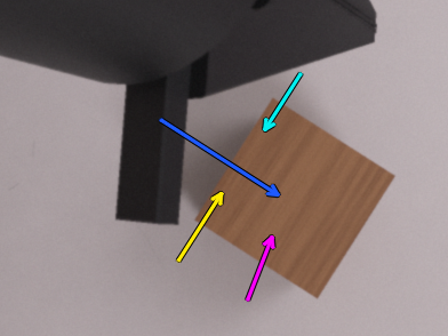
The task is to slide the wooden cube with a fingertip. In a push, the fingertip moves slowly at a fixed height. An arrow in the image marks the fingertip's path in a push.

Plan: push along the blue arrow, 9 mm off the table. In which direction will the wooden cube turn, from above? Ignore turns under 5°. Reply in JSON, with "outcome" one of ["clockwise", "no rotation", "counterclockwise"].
{"outcome": "no rotation"}
